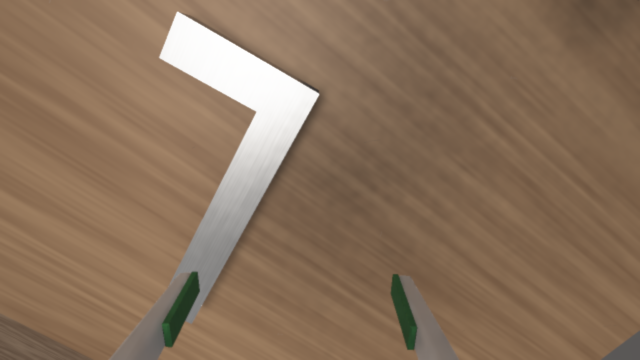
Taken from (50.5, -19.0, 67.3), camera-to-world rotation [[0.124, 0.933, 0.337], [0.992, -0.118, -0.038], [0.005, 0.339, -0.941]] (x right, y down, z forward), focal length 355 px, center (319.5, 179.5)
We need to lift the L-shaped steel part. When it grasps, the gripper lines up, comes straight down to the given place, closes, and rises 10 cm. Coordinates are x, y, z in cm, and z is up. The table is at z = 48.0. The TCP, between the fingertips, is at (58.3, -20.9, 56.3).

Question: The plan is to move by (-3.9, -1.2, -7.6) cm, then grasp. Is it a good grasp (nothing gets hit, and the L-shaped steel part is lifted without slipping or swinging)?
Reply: No.

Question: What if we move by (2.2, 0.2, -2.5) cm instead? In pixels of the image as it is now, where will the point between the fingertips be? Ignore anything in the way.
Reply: (310, 288)

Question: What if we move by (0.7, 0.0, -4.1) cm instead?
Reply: (302, 242)

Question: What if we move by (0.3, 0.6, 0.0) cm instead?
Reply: (313, 286)

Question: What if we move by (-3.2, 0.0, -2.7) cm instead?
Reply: (288, 175)

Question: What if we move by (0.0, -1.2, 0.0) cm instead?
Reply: (262, 285)

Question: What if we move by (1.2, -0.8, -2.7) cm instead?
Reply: (284, 270)

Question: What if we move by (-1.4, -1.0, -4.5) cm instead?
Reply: (276, 200)
